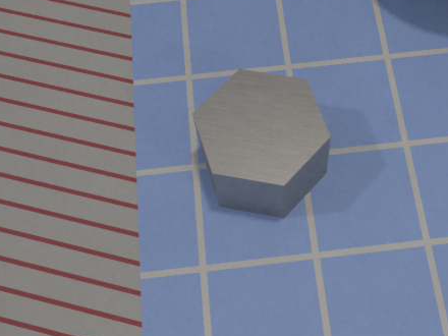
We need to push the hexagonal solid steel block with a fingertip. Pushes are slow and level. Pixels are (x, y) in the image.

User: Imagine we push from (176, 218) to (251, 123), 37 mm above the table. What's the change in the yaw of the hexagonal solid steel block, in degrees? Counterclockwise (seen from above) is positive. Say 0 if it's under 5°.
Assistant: -13
